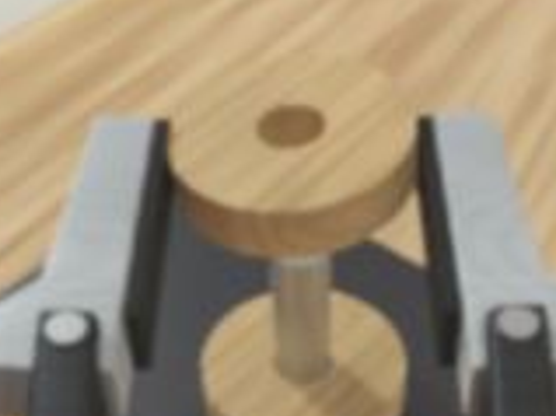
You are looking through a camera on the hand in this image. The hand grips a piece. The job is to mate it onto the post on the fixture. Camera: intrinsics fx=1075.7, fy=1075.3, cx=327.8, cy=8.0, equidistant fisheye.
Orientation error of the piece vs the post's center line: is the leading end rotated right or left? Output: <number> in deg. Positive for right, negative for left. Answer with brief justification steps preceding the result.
Leading end at (297, 173)
10 mm back along its center line: (289, 118)
If it were straight, that would be at (295, 117)
The difference has a component of 6.3 px left
At about 7.34 px/mm, that's 6.3 / 7.34 = 0.9 mm
Its back end leans asin(0.9 / 10) = 5° that way, so its leading end points right
Answer: 5
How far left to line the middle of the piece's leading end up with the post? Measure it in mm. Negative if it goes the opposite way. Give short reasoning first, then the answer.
Leading end at (297, 173), post at (300, 245)
Gap along the axis ≈ 15.1 mm
Pushed straight on, it lands at (299, 249)
Its miss has a component of 0.7 px left
Scale that way ≈ 6.63 px/mm
Offset = 0.7 / 6.63 = 0.1 mm
Answer: -0.1
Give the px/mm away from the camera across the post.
4.6
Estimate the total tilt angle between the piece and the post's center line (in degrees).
5
